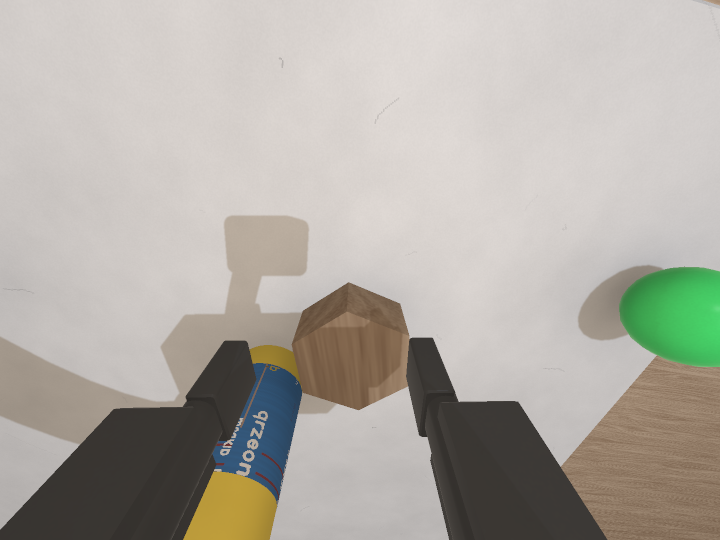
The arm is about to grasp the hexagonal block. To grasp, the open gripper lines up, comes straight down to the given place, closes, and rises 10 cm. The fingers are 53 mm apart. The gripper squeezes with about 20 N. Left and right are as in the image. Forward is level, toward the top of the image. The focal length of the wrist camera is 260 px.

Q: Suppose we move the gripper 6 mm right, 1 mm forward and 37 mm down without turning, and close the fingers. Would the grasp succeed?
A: No

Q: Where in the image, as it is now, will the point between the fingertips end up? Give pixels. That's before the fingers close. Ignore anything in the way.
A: [350, 301]

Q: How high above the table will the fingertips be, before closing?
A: 21 mm

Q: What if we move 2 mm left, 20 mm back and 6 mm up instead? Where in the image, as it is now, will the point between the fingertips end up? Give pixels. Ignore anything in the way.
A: [326, 415]

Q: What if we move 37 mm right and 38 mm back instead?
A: [426, 430]
